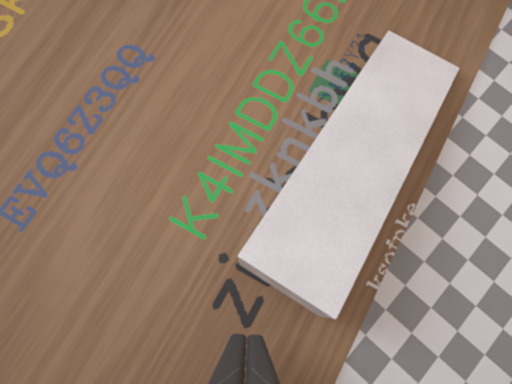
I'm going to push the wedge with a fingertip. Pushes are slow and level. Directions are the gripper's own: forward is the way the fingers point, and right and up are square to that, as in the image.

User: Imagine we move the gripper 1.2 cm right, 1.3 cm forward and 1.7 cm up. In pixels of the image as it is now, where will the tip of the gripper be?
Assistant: (288, 278)

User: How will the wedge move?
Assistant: It slides along with almost no turn.
